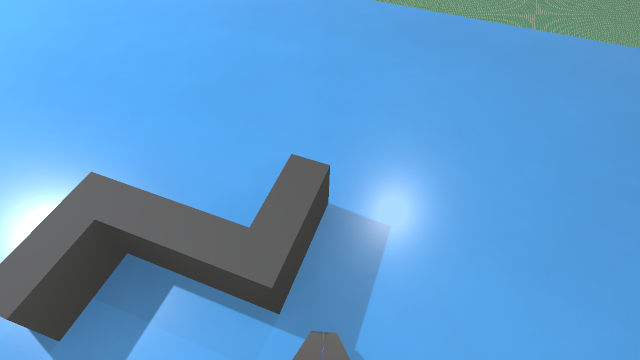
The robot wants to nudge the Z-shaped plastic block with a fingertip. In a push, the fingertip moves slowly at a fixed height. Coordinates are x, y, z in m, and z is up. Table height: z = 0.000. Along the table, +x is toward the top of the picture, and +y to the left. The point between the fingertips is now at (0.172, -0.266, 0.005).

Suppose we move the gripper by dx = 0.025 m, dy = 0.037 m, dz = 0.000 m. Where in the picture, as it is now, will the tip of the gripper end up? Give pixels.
(237, 277)

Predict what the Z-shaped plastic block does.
It slides along with almost no turn.
